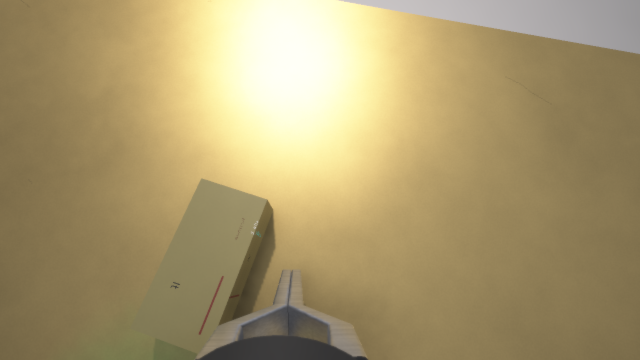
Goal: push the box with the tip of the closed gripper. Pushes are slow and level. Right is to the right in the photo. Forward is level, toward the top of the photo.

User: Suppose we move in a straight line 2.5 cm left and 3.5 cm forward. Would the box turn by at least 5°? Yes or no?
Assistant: Yes
